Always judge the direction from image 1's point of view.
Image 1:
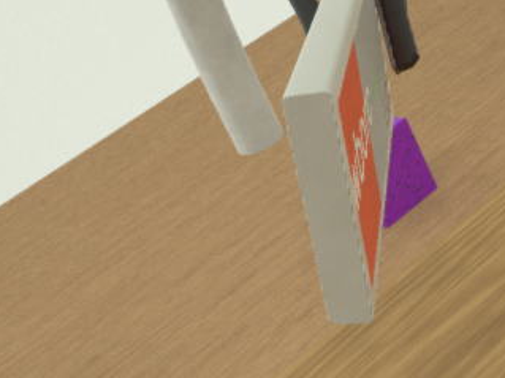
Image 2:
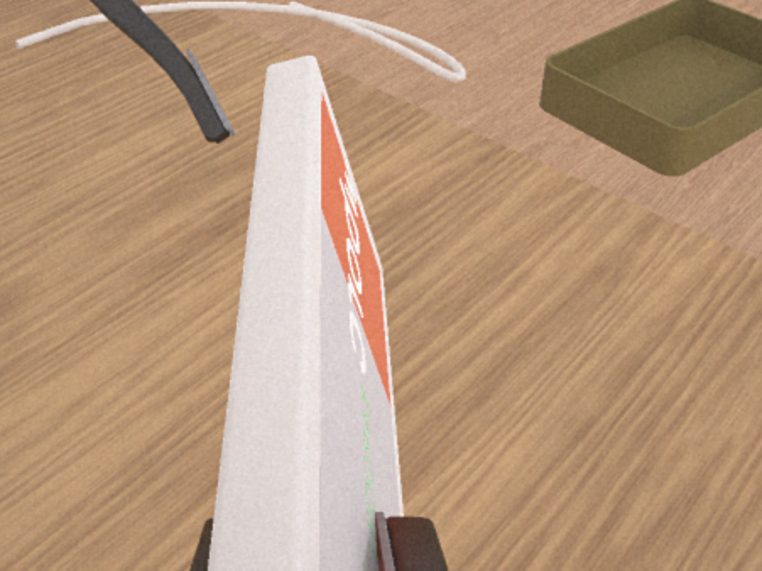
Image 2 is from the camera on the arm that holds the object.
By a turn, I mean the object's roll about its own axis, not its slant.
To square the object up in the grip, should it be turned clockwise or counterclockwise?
counterclockwise
